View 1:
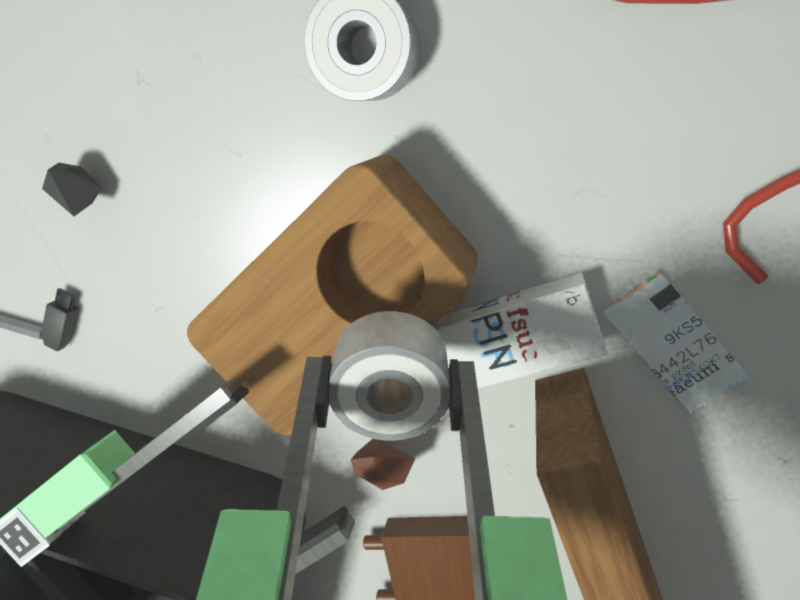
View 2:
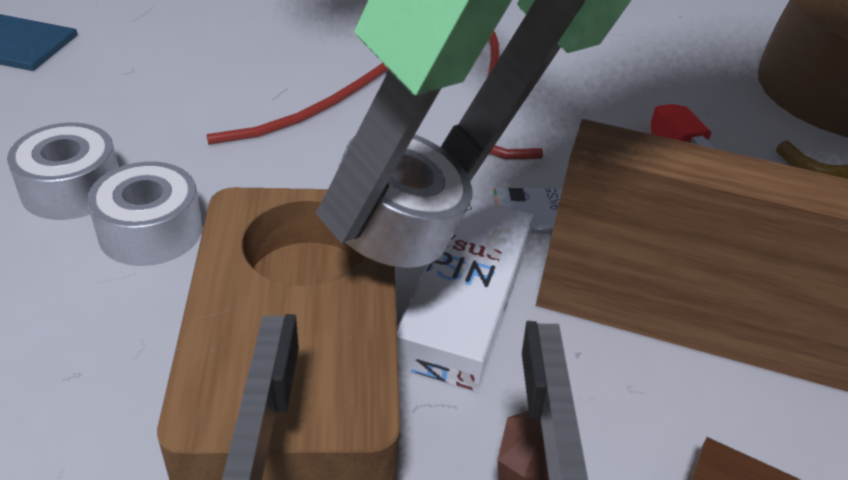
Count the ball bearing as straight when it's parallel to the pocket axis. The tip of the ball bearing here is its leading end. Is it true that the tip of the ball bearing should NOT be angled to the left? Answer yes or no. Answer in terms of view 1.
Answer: yes

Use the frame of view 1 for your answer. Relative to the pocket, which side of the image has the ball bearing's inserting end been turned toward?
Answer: Left

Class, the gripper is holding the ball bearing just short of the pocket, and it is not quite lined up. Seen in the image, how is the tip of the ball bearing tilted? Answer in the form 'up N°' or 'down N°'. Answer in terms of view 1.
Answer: up 13°

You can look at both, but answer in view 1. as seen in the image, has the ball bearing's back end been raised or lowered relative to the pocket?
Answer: it's been lowered.

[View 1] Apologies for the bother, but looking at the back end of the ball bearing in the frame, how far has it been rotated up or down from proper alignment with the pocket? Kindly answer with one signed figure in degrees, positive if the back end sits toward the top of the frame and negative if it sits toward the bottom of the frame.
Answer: -13°

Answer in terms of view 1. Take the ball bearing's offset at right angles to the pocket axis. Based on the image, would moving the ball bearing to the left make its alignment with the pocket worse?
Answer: No

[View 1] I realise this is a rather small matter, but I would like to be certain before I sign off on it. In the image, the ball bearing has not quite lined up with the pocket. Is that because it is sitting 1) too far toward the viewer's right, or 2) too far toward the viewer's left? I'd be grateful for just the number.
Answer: 1

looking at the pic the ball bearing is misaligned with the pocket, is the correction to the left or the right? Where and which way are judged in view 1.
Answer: to the left

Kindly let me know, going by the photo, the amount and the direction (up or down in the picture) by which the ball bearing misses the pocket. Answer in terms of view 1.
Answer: Down, 22 mm

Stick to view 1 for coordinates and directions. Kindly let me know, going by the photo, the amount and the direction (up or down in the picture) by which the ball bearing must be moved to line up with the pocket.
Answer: Up, 22 mm
